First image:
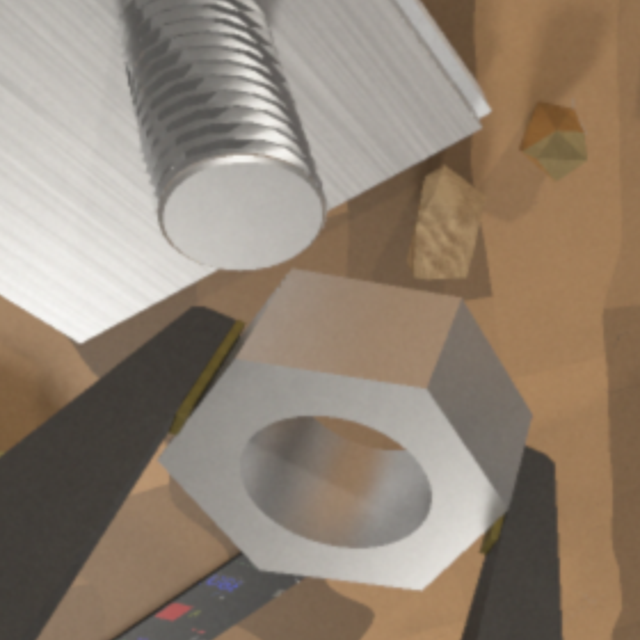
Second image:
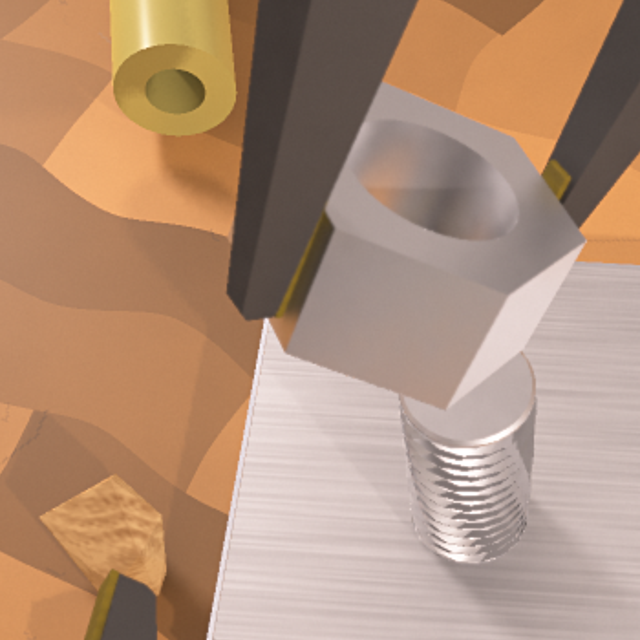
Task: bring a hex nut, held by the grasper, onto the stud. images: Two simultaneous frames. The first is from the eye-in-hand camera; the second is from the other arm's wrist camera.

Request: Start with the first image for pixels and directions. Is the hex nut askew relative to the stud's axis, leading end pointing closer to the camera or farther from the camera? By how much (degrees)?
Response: 14° farther

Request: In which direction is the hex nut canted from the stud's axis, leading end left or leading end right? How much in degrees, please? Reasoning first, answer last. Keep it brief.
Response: Leading end at (379, 389)
20 mm back along its center line: (338, 483)
If it were straight, that would be at (414, 497)
The difference has a component of 69.2 px left
At about 7.98 px/mm, that's 69.2 / 7.98 = 8.7 mm
Its back end leans asin(8.7 / 20) = 26° that way, so its leading end points right
Answer: 26° right

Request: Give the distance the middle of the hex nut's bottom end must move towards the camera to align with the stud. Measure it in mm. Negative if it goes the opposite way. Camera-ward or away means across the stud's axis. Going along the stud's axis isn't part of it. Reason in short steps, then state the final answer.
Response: The first image: leading end at (379, 389), stud at (245, 218)
The second image: leading end at (379, 296), stud at (467, 383)
Let g be the gap along the axis, d the offset away from the first image's camera, and s the offset to the right in the first image
s ≈ 11.1 mm
In the first image it looks 27.1 mm out along the axis: 0.67 g + 0.74 d - 0.03 s = 27.1
In the second image it looks -12.0 mm across the axis (right is positive): -0.87 d - 0.5 s = -12.0
Solving: g = 32.8 mm, d = 7.4 mm
Answer: 7.4

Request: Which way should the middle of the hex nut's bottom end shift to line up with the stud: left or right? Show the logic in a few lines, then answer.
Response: Leading end at (379, 389), stud at (245, 218)
Gap along the axis ≈ 32.6 mm
Pushed straight on, it lands at (331, 238)
Its miss has a component of 77.1 px right
Scale that way ≈ 6.94 px/mm
Offset = 77.1 / 6.94 = 11.1 mm
Answer: left
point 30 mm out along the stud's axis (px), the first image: (284, 363)
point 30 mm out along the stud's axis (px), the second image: (464, 272)
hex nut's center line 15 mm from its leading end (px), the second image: (418, 211)
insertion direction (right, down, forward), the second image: [0.01, 0.43, 0.90]
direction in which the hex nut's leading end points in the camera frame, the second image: [-0.40, 0.63, 0.67]
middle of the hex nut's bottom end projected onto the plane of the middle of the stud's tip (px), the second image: (394, 416)
